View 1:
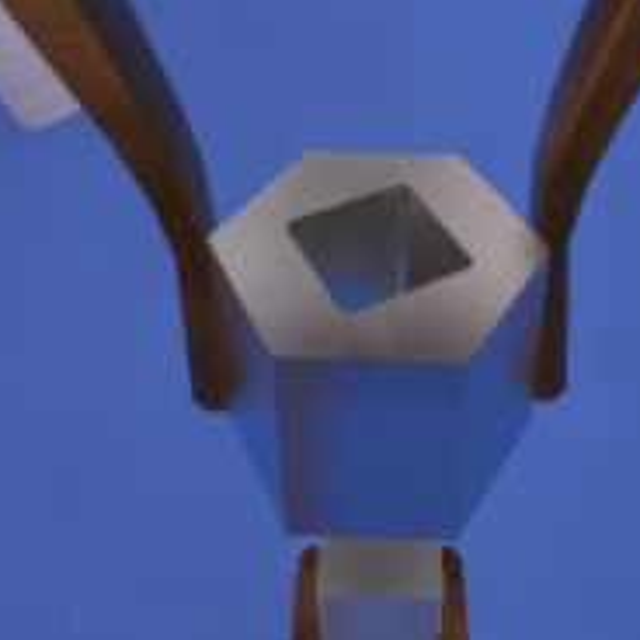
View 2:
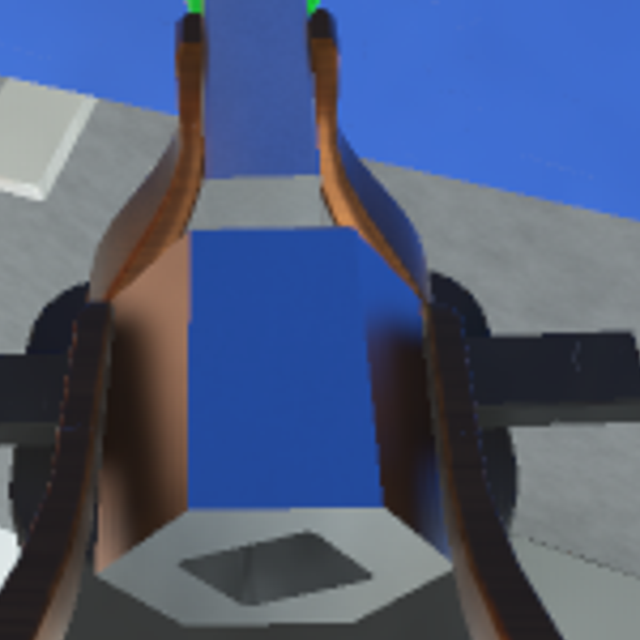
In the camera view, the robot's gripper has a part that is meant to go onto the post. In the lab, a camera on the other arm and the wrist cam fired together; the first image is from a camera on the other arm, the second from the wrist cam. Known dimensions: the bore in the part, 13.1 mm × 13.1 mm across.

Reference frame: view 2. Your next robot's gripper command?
Twist the part 27.4° clockwise, as seen from its back end. Move the part 0.54 cm away from the camera. Then guide it straight on.
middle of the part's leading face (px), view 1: (377, 417)
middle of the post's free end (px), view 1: (379, 537)
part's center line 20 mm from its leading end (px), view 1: (377, 272)
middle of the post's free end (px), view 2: (262, 207)
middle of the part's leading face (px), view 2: (265, 296)
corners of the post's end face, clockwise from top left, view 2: (203, 179), (321, 175), (318, 233), (207, 237)
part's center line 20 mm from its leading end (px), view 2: (275, 524)
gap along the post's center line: 1.22 cm
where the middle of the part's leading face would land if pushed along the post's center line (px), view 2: (260, 181)
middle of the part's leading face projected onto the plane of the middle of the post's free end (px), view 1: (378, 490)
